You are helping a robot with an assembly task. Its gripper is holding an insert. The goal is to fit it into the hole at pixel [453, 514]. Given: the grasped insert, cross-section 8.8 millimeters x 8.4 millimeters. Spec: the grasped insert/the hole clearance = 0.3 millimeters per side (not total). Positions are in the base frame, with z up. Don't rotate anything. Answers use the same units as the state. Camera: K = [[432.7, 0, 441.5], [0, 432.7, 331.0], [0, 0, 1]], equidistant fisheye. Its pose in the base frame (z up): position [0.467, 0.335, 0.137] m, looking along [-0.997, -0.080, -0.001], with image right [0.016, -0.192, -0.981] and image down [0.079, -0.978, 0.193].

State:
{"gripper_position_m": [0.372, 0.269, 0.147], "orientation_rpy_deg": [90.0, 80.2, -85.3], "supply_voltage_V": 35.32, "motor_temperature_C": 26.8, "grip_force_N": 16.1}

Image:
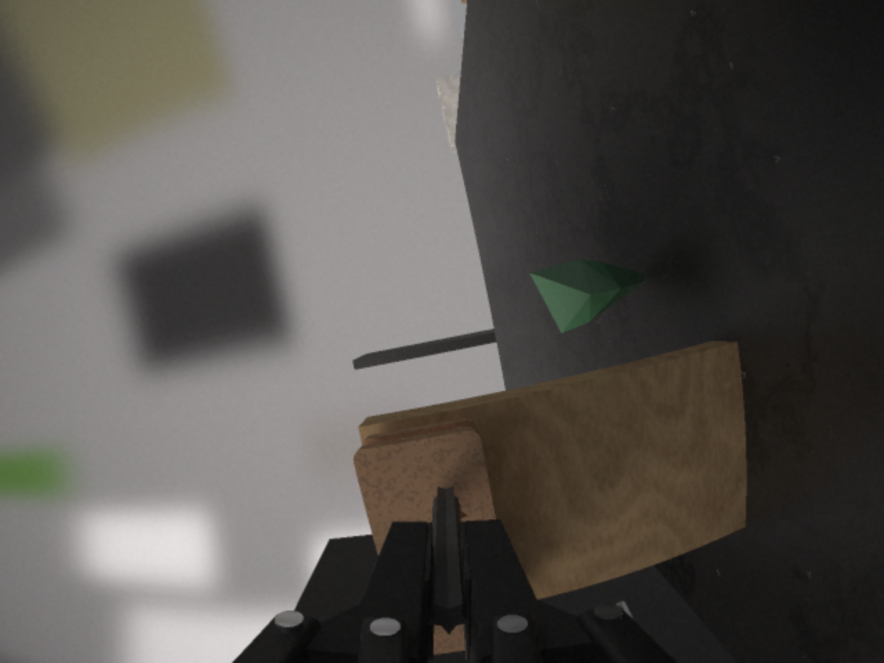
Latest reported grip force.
16.1 N
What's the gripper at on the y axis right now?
0.269
